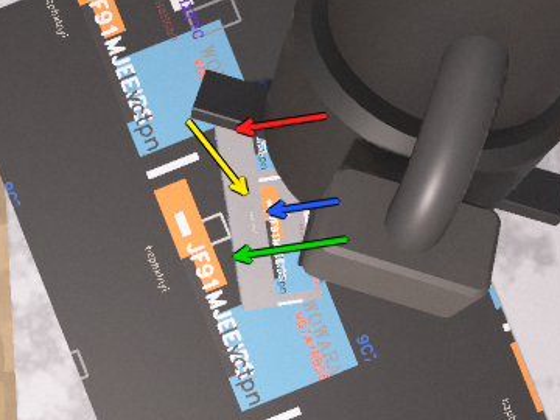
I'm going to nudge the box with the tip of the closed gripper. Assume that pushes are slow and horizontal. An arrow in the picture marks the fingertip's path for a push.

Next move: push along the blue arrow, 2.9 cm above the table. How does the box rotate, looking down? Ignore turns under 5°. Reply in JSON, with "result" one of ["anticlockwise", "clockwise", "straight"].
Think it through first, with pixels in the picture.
The push goes from (336, 201) to (270, 211).
In the picture, it goes mostly left.
The center of mass is at (265, 211).
The push's line passes through the center of mass.
Pushing left, through the center of mass, slides it with almost no turn.
Answer: {"result": "straight"}
